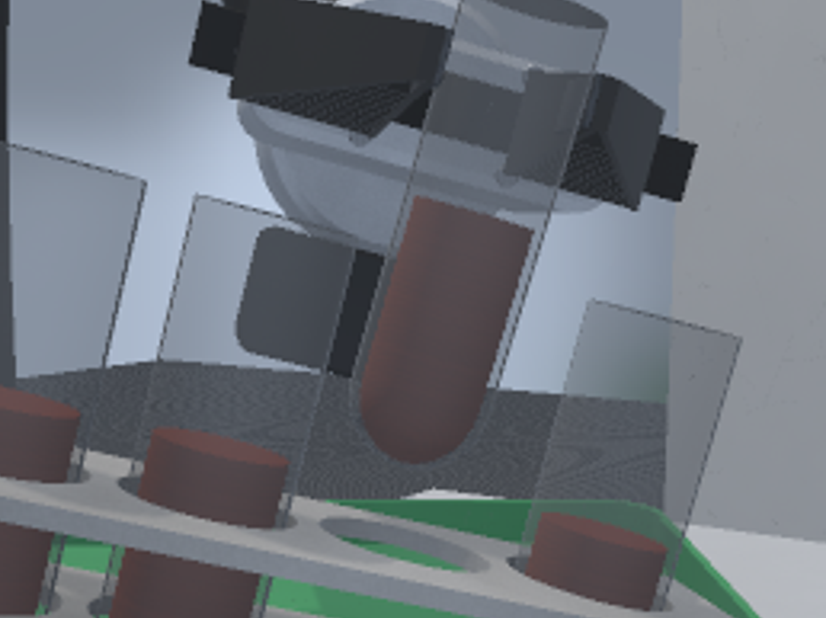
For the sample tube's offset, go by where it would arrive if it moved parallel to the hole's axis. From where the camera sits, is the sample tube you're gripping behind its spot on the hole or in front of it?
Behind

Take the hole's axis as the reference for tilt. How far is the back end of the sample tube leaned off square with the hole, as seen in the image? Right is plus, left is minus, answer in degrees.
2°

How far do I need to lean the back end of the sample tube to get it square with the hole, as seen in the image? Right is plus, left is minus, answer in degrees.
-2°

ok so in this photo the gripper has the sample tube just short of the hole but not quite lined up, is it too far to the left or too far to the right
too far to the left

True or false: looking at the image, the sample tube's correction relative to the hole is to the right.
True
